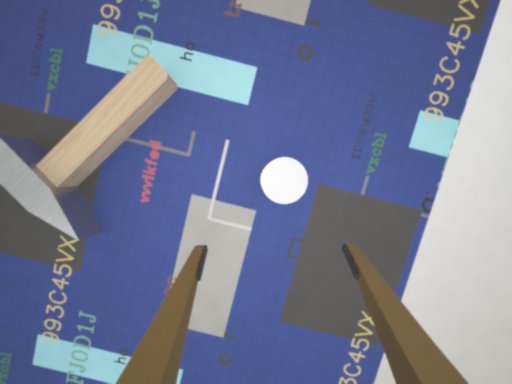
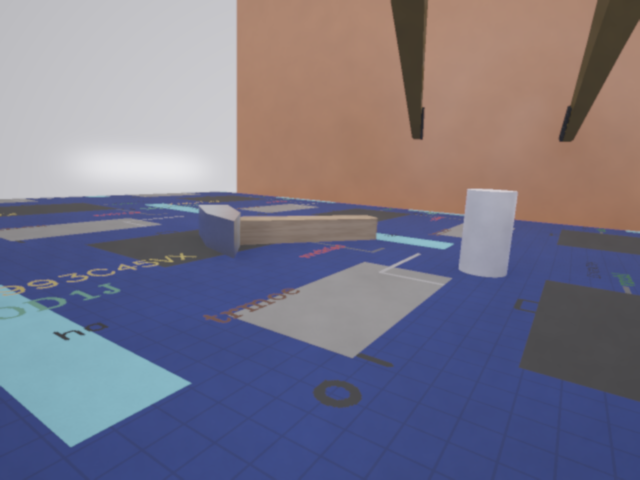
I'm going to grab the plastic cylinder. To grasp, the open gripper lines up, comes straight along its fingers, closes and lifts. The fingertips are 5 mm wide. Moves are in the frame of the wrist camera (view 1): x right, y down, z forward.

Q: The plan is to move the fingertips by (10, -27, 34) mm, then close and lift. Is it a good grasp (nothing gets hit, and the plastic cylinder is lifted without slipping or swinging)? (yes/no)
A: no
